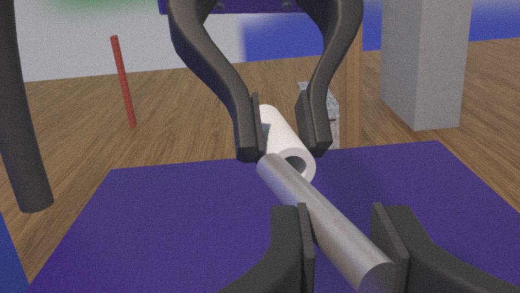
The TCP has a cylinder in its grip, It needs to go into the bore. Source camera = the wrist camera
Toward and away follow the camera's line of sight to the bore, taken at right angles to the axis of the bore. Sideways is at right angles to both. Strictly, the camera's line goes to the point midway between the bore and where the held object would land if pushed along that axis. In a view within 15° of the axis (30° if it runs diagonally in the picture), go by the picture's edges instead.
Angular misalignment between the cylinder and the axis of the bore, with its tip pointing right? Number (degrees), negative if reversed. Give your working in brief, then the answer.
Tip at (270, 167)
50 mm back along its center line: (350, 252)
If it were straight, that would be at (312, 255)
The difference has a component of 35.4 px right
At about 4.43 px/mm, that's 35.4 / 4.43 = 8.0 mm
Its rear end leans asin(8.0 / 50) = 9° that way, so its tip points left
Answer: -9
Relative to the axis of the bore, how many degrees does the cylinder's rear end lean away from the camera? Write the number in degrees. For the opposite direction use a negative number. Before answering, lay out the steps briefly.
Tip at (270, 167)
50 mm back along its center line: (350, 252)
If it were straight, that would be at (312, 255)
The difference has a component of 17.1 px away from the camera
At about 3.55 px/mm, that's 17.1 / 3.55 = 4.8 mm
Its rear end leans asin(4.8 / 50) = 6° that way, so its tip points toward the camera
Answer: 6
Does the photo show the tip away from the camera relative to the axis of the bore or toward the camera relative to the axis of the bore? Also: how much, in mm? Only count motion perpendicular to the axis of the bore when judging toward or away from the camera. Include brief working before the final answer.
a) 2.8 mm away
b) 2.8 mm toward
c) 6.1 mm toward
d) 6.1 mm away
Tip at (270, 167), bore at (292, 169)
Gap along the axis ≈ 2.7 mm
Pushed straight in, it lands at (269, 164)
Its miss has a component of 16.0 px toward the camera
Scale that way ≈ 2.62 px/mm
Offset = 16.0 / 2.62 = 6.1 mm
Answer: c
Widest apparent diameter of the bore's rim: 31 px
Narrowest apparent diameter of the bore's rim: 27 px
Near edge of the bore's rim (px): (285, 157)
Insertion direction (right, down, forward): [-0.17, -0.35, 0.92]
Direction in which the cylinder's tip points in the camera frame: [-0.35, -0.35, 0.87]
